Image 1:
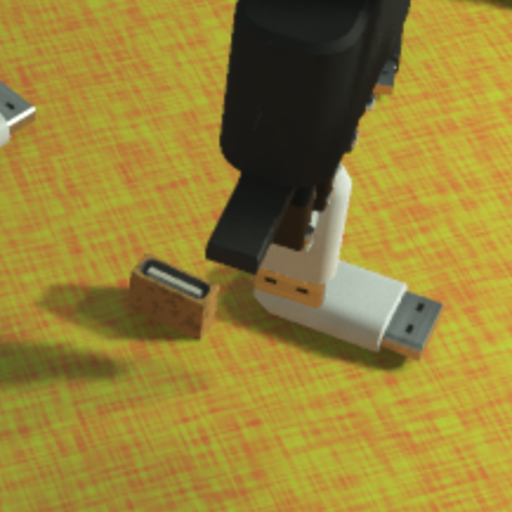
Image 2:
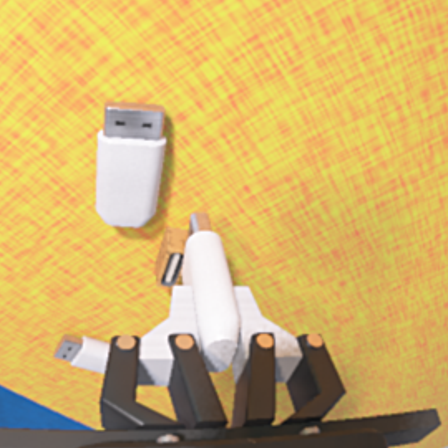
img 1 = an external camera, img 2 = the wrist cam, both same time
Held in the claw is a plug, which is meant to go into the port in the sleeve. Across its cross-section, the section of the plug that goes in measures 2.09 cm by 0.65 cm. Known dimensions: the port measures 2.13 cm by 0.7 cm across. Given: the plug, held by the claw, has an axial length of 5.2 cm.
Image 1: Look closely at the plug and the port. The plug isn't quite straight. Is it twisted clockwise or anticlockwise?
anticlockwise
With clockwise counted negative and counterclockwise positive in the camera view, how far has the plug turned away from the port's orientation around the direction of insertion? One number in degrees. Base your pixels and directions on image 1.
+9°
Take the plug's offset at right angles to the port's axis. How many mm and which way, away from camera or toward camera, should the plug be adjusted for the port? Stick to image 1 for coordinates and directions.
13 mm away from the camera.
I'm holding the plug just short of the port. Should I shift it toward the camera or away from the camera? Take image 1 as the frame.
I should shift it away from the camera.
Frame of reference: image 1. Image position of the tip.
[288, 290]
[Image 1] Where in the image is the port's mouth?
[175, 278]
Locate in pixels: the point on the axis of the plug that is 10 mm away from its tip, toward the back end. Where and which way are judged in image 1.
[291, 266]
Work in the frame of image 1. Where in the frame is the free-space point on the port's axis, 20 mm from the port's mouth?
[180, 229]
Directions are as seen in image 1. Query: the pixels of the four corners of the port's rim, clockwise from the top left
[148, 256], [213, 286], [201, 301], [136, 271]
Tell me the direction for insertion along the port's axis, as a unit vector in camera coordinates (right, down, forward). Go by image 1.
[-0.06, 0.71, 0.70]
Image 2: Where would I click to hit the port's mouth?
[172, 270]
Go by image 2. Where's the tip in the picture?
[196, 234]
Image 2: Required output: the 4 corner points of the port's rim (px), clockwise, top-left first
[170, 251], [186, 254], [174, 287], [159, 285]
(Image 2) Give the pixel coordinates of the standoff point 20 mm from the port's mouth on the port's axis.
[175, 305]
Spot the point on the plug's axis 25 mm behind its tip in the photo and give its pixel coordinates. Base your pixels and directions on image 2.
[206, 286]
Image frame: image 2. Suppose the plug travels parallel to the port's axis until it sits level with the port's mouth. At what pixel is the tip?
[192, 209]
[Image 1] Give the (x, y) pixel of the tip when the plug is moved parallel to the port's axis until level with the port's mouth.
[282, 326]
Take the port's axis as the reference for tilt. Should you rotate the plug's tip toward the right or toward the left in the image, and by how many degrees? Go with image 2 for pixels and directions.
Toward the right, 2°
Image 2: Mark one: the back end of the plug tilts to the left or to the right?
right
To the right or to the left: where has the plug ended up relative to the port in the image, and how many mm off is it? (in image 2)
To the right, 11 mm
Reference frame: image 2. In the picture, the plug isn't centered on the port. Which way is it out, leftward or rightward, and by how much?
Rightward, 11 mm
